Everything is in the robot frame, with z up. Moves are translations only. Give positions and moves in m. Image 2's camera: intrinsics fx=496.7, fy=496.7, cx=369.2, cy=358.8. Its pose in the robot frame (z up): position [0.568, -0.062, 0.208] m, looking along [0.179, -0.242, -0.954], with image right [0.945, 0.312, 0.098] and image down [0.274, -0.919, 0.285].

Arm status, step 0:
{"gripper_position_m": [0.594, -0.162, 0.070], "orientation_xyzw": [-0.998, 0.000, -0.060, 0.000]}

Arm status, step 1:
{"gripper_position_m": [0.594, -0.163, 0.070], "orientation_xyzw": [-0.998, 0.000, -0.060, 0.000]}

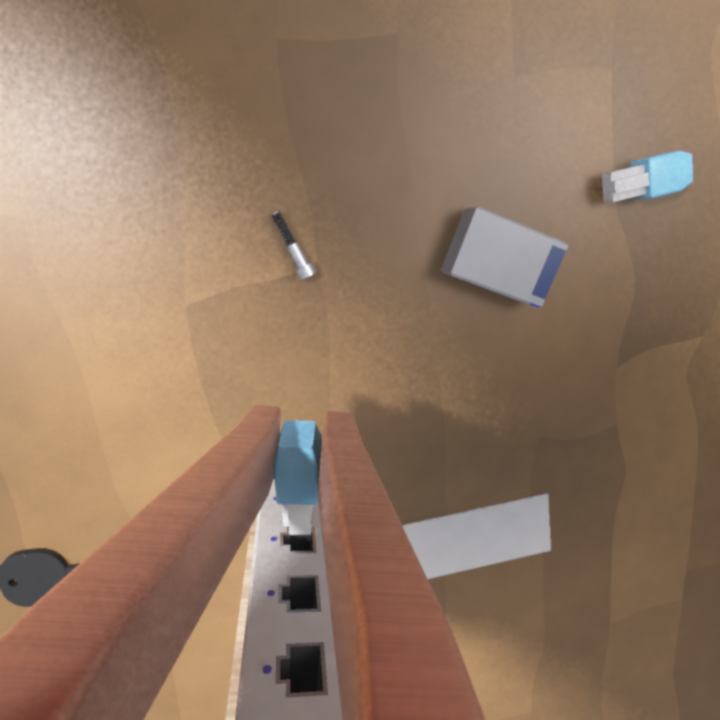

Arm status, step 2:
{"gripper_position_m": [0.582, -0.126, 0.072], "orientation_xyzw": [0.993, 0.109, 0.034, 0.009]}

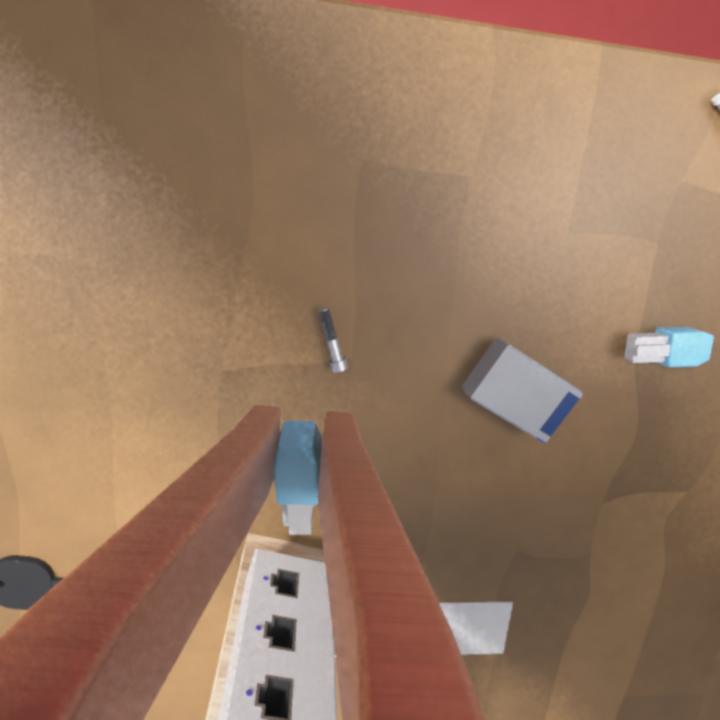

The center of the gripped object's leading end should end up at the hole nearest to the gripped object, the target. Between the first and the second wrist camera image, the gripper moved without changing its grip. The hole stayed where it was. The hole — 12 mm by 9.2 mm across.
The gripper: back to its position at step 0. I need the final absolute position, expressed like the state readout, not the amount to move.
[0.594, -0.162, 0.070]

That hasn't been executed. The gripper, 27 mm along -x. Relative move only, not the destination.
[-0.027, 0.000, 0.000]
